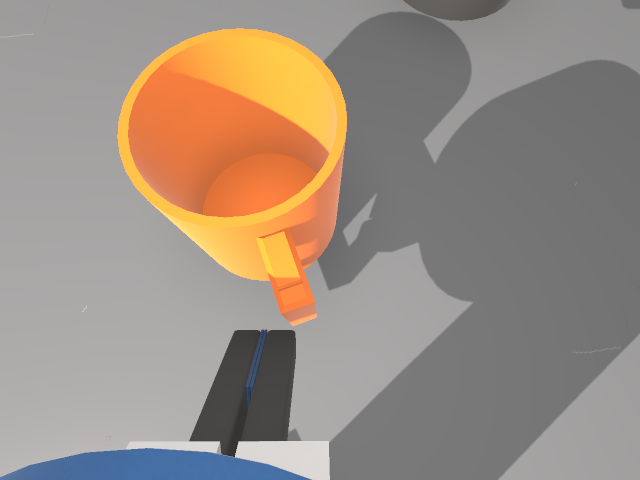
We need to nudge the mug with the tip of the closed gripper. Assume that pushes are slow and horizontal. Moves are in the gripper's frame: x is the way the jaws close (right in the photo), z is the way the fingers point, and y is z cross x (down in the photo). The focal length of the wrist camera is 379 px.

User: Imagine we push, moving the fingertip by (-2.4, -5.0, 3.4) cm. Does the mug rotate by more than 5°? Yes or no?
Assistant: Yes

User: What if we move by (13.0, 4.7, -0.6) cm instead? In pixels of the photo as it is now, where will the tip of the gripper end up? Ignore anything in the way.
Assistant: (597, 454)

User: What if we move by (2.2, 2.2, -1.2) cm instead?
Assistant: (323, 415)

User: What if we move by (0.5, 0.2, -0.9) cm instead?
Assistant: (275, 363)

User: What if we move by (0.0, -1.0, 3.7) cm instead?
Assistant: (276, 279)
